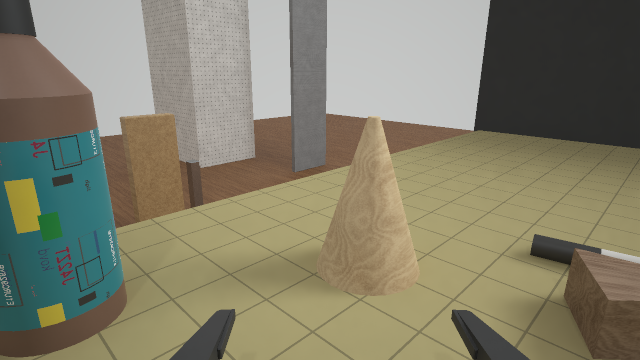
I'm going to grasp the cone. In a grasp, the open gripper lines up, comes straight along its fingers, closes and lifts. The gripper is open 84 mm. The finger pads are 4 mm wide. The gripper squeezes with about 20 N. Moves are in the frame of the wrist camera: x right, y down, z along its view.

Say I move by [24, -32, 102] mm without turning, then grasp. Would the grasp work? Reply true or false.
true
